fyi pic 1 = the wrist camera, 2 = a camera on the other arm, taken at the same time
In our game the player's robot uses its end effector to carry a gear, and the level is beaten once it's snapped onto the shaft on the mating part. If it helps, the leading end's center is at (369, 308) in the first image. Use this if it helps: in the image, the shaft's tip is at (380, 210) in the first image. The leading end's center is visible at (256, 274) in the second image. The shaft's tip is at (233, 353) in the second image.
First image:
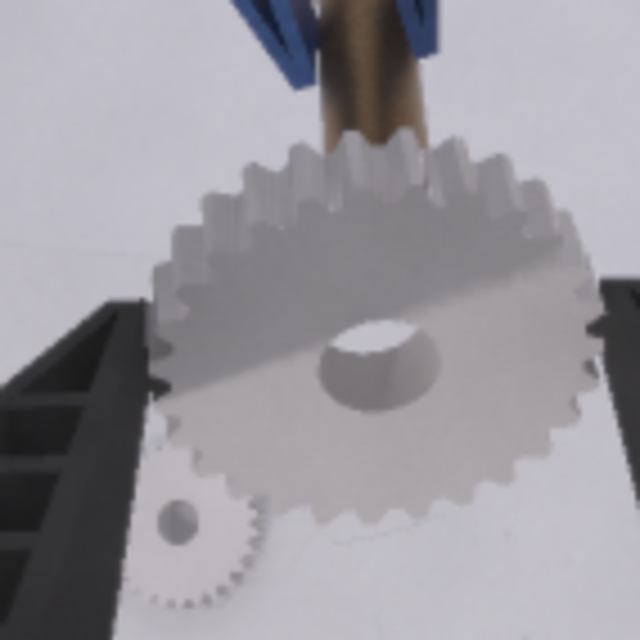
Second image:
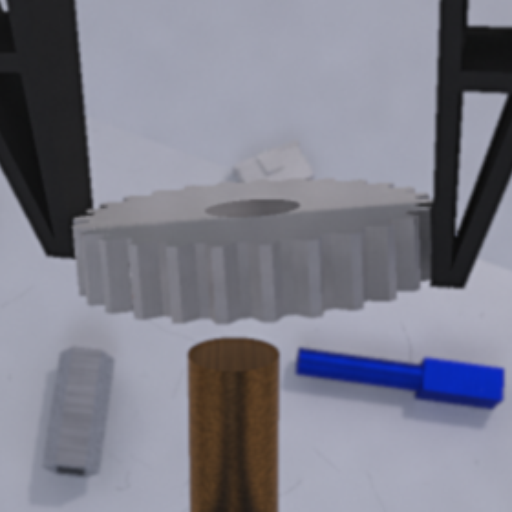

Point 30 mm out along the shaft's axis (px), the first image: (395, 425)
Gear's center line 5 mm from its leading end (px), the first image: (375, 345)
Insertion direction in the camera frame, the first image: [-0.02, -0.56, 0.83]
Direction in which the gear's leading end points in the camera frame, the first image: [-0.10, -0.60, 0.79]
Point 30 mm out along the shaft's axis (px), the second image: (232, 90)
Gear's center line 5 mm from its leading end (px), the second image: (254, 232)
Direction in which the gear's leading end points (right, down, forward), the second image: [0.06, 0.97, 0.22]
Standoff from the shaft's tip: 8 mm
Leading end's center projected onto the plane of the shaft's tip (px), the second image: (256, 338)
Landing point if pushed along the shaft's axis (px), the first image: (366, 257)

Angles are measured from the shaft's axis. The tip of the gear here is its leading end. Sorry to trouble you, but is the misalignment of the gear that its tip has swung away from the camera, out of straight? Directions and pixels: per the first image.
No

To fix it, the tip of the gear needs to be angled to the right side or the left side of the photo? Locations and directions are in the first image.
It needs to be angled to the right side.

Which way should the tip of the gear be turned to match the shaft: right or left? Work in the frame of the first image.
Right

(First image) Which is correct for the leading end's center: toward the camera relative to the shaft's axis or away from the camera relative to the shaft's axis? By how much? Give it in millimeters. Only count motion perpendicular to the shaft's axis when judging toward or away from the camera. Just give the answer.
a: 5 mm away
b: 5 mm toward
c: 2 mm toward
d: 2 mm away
a

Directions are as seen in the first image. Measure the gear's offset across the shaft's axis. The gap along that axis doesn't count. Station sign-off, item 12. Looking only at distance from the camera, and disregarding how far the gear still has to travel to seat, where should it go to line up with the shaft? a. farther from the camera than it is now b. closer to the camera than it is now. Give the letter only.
b

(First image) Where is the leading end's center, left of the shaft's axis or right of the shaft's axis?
Left

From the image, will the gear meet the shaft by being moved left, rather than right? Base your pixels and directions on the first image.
No
